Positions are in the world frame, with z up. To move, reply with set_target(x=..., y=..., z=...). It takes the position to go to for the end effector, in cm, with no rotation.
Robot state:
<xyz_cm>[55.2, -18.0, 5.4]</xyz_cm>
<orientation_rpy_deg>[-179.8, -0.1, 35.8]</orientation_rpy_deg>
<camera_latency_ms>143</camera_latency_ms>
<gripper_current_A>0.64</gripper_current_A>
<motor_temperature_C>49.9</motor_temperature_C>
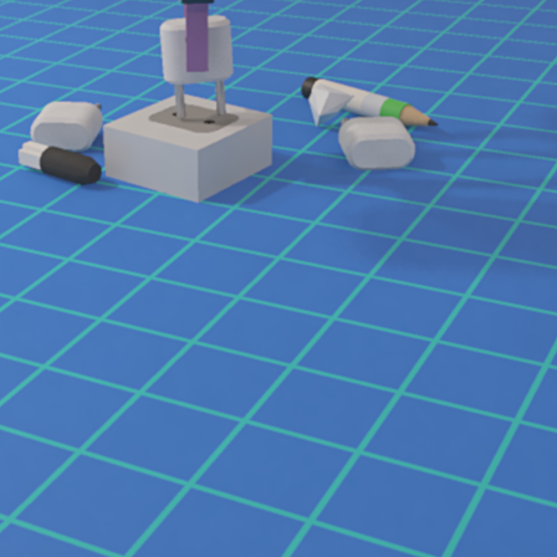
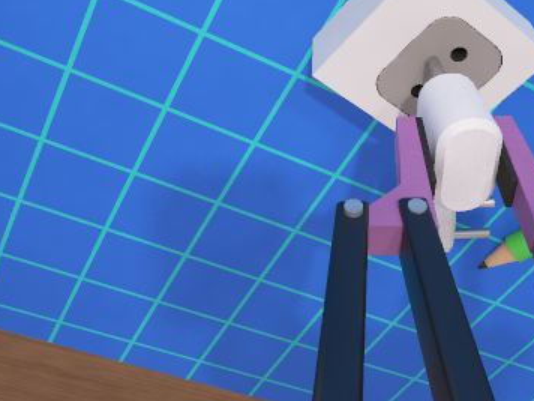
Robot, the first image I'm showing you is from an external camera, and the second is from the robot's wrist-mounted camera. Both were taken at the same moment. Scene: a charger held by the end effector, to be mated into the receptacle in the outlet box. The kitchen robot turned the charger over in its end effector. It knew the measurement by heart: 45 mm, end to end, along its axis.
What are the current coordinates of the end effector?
[55.2, -18.0, 5.4]

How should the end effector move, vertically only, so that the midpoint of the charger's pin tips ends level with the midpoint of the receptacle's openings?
set_target(x=55.2, y=-18.0, z=5.2)

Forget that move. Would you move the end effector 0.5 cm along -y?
set_target(x=55.2, y=-18.5, z=5.4)
